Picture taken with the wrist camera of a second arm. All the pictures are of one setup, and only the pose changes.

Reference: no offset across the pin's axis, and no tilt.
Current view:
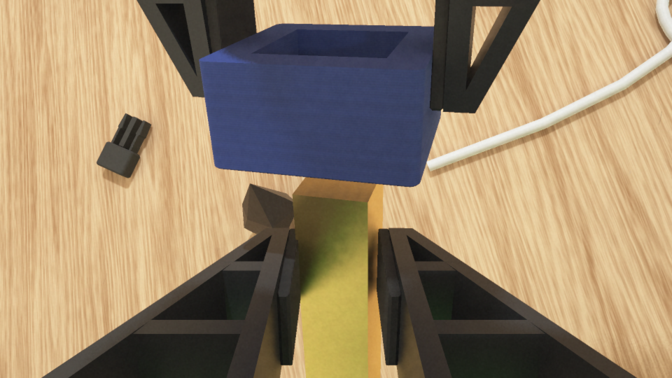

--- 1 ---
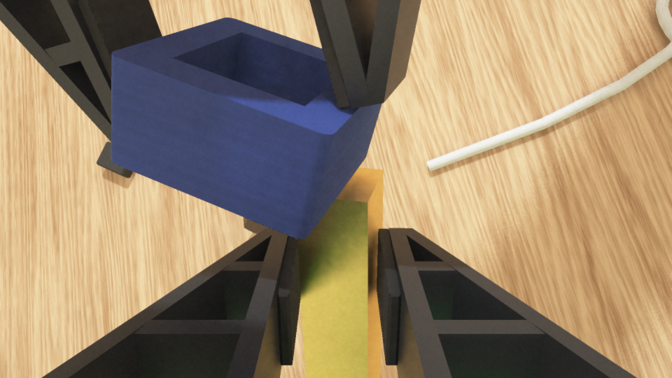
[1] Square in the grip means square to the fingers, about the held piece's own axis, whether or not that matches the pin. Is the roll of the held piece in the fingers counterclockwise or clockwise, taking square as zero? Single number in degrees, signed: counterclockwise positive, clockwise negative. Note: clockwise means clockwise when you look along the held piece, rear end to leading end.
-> 0

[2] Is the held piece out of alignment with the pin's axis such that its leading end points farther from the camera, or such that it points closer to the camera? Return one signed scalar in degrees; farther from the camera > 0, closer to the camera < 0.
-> 6
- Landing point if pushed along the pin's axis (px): (257, 193)
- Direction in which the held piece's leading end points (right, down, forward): [-0.23, 0.83, 0.52]
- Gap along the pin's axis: 7 mm

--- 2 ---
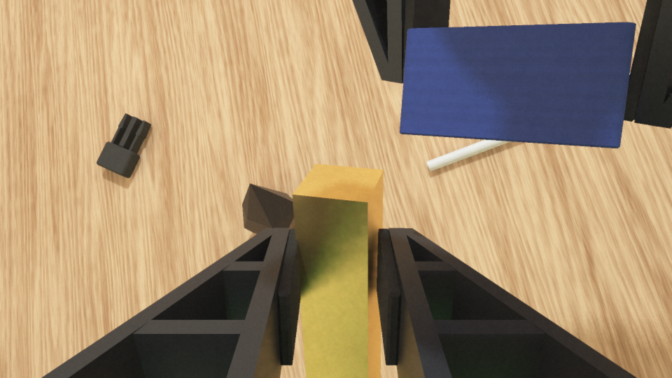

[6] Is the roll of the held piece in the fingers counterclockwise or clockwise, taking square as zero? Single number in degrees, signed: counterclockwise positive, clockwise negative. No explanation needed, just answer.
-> 9

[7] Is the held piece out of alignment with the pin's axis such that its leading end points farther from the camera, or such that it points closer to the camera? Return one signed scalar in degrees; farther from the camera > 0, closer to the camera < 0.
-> -20
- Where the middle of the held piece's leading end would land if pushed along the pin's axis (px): (510, 175)
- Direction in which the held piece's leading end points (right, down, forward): [-0.06, 0.99, 0.13]
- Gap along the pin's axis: 7 mm

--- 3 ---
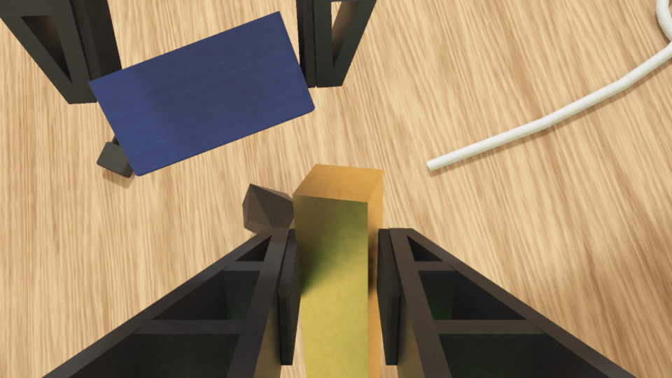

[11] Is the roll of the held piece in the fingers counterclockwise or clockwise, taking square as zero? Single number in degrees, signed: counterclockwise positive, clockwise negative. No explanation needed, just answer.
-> -1

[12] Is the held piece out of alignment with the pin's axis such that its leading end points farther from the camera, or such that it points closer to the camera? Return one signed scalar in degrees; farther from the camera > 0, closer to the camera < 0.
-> -9
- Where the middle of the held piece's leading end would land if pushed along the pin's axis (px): (236, 159)
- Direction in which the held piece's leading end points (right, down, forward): [0.33, 0.88, 0.33]
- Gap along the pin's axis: 7 mm

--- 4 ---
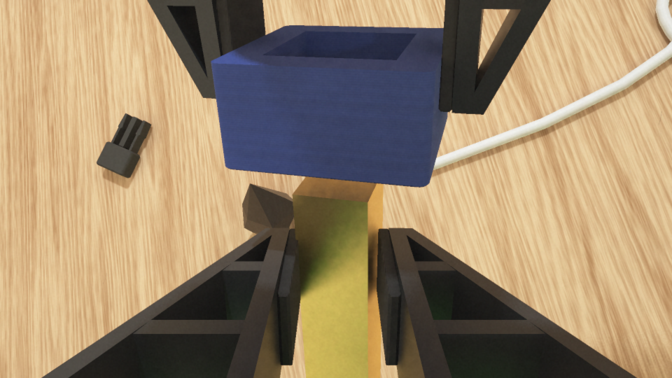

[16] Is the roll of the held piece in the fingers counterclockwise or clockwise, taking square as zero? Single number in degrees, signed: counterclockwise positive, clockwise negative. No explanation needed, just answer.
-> 0

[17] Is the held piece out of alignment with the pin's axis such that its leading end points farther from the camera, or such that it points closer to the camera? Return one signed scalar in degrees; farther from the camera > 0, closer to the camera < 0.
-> 0
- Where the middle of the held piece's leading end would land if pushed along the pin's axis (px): (347, 179)
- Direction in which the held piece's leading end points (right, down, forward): [0.03, 0.89, 0.45]
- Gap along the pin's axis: 8 mm

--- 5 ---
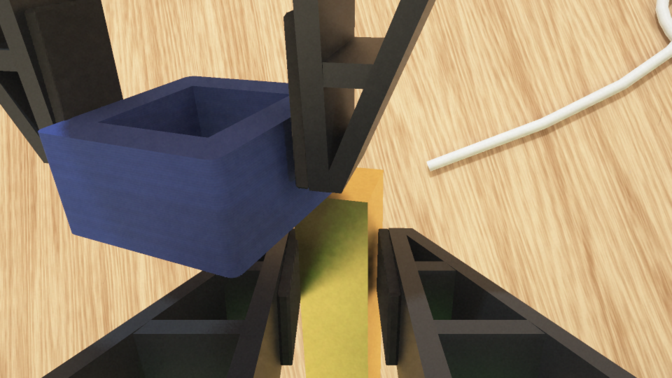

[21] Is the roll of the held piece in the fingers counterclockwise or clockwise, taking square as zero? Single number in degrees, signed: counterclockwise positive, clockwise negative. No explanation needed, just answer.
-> -11

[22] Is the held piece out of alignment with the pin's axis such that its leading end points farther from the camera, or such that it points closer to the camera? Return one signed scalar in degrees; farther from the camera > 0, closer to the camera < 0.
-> -1
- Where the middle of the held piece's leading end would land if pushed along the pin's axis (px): (217, 209)
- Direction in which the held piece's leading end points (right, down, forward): [0.06, 0.89, 0.44]
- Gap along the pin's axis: 1 mm

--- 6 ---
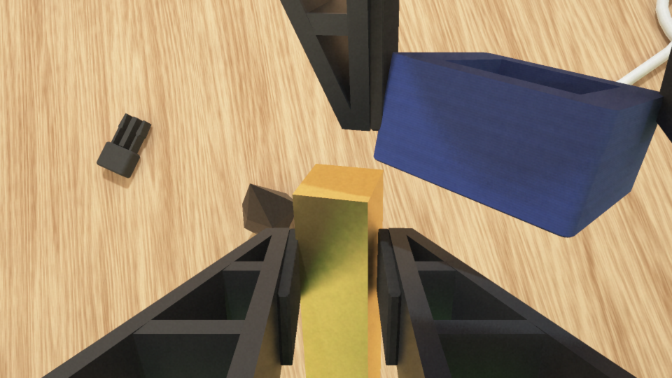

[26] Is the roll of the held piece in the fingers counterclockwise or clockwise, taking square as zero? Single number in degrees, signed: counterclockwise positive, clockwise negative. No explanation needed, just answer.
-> -26

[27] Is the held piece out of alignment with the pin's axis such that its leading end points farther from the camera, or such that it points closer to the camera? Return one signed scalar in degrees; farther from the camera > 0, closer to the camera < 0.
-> -6
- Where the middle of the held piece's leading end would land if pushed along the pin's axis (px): (502, 196)
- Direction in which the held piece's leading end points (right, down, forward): [-0.15, 0.91, 0.38]
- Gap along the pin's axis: 4 mm

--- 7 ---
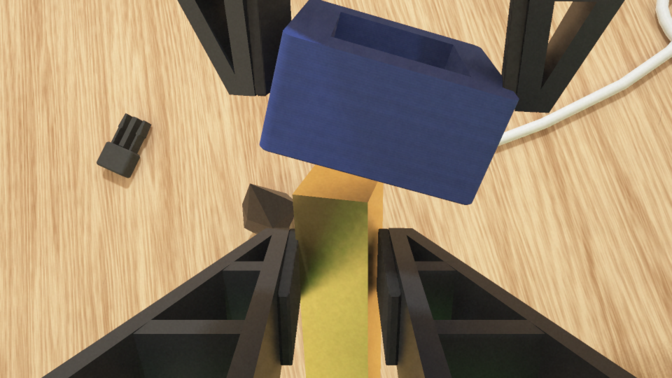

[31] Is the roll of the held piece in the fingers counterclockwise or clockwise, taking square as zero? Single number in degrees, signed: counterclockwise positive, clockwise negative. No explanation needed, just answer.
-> 12

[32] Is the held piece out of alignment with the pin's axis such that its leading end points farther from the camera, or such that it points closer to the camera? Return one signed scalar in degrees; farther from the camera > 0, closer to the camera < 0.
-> 2
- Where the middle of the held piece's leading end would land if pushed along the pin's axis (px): (368, 184)
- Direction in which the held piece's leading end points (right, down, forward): [-0.26, 0.84, 0.47]
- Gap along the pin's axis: 10 mm
